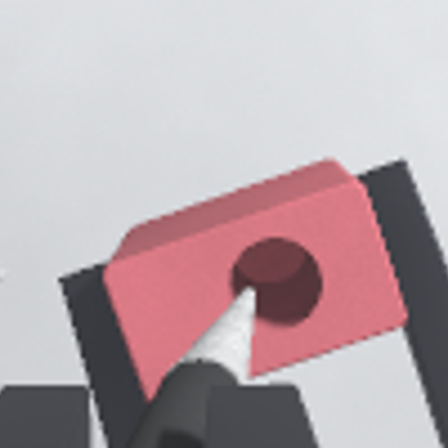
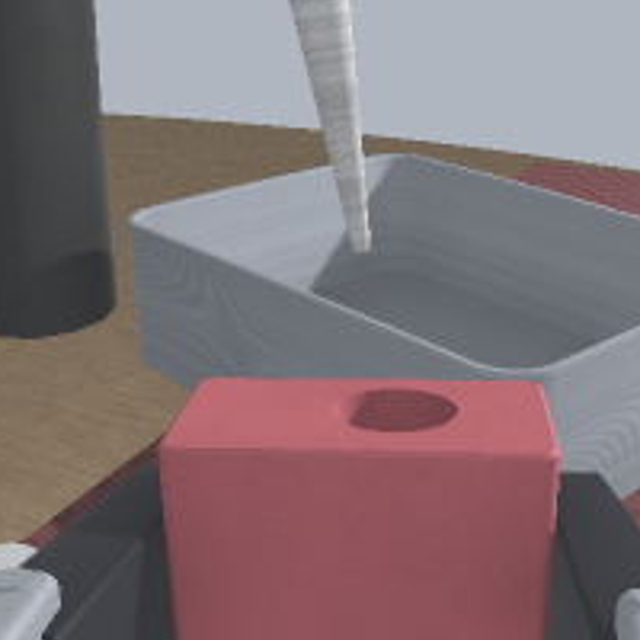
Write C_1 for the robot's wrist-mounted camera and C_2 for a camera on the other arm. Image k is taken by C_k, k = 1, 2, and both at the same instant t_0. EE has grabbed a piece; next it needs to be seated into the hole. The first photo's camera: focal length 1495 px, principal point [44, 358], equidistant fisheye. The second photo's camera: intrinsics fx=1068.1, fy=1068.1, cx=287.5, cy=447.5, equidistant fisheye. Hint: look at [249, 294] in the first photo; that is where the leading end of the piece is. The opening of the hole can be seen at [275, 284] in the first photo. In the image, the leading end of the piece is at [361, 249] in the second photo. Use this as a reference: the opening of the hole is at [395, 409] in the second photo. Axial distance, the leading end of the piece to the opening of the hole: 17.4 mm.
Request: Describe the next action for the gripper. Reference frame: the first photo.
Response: Swing the piece's back end 6° to the right and 5° toward the top of the picture, pivoting on its tip. Move the piece 4 mm to the right. Then push it straight in.
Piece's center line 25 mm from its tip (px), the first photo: [227, 342]
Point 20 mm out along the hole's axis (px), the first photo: [279, 305]
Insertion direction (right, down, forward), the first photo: [0.12, -0.20, 0.97]
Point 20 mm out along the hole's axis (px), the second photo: [393, 229]
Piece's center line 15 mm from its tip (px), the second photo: [338, 112]
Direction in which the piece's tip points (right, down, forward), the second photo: [0.17, 0.90, 0.39]
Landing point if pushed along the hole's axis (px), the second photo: [364, 401]
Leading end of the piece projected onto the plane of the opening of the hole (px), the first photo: [247, 276]
